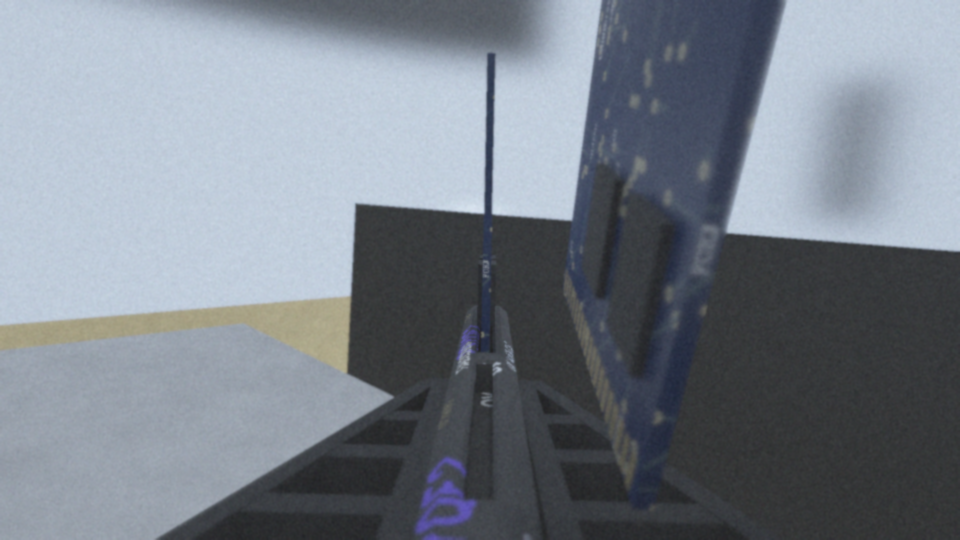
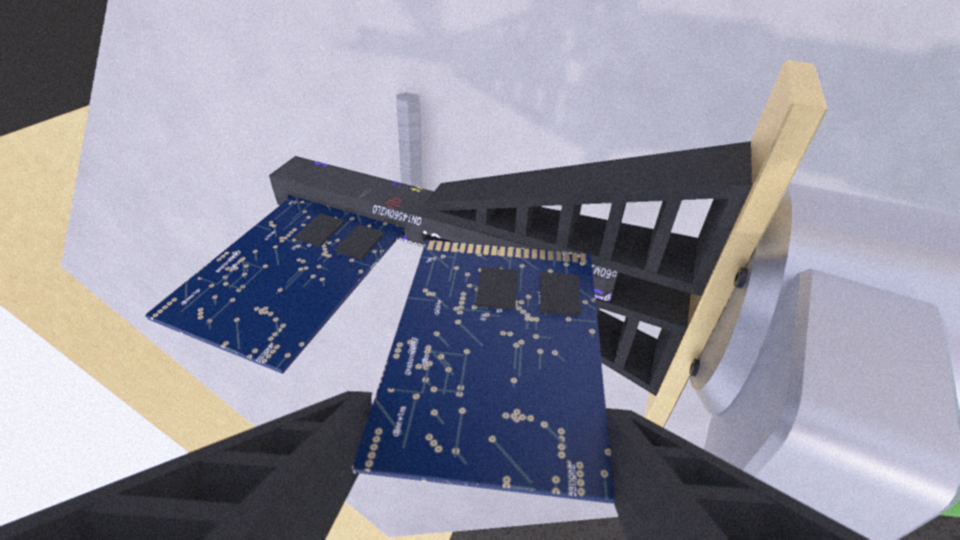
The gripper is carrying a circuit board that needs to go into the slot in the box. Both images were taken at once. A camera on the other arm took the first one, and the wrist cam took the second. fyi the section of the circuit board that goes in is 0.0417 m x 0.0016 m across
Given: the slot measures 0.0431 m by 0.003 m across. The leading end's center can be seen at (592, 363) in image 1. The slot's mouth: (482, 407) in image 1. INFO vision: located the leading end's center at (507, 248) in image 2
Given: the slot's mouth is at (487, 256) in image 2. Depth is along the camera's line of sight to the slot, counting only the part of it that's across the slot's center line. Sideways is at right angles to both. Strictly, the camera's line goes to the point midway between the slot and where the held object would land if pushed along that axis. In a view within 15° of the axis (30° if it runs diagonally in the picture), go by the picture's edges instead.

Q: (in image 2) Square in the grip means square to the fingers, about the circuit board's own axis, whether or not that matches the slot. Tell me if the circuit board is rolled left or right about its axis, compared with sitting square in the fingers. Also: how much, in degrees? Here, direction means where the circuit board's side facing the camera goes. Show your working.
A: Across its leading end, its midline runs from (426, 242) to (589, 255)
Square in the fingers, that would run from (426, 241) to (589, 256)
So it's rolled about 0°
Answer: 0°

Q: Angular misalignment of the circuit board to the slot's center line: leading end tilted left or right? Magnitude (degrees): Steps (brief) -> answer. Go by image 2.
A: Leading end at (507, 248)
50 mm back along its center line: (487, 421)
If it were straight, that would be at (414, 410)
The difference has a component of 67.3 px right
At about 5.55 px/mm, that's 67.3 / 5.55 = 12.1 mm
Its tail end leans asin(12.1 / 50) = 14° that way, so its leading end points left
Answer: Left, 14°

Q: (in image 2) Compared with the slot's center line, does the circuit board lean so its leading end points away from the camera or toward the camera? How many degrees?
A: Away, 8°

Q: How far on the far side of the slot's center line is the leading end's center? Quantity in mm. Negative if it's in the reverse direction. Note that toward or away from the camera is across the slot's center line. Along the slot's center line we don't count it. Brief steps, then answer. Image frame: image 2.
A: Image 2: leading end at (507, 248), slot at (487, 256)
Image 1: leading end at (592, 363), slot at (482, 407)
Let g be the gap along the axis, d the offset away from image 2's camera, and s the offset to the right in image 2
s ≈ 3.4 mm
In image 2 it looks -4.2 mm out along the axis: 0.71 g + 0.7 d - 0.01 s = -4.2
In image 1 it looks 12.9 mm across the axis (right is positive): -0.93 d - 0.36 s = 12.9
Solving: g = 9.1 mm, d = -15.2 mm
Answer: -15.2

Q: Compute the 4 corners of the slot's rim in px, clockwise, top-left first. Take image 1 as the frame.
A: (476, 360), (492, 361), (494, 496), (462, 495)

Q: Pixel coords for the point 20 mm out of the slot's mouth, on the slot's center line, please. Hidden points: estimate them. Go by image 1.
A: (485, 262)

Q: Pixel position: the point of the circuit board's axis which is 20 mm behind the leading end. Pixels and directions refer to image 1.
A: (620, 198)

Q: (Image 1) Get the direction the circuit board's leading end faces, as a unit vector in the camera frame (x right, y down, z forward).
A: [-0.06, 0.92, 0.38]

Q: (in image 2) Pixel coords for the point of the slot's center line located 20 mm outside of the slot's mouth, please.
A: (459, 303)

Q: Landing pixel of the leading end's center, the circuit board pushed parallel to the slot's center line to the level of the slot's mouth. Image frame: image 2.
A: (518, 228)

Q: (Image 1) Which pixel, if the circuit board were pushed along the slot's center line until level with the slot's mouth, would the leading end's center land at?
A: (589, 437)

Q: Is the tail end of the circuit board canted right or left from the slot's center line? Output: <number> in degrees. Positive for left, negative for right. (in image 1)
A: -4

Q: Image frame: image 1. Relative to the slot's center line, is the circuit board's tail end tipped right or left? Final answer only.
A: Right
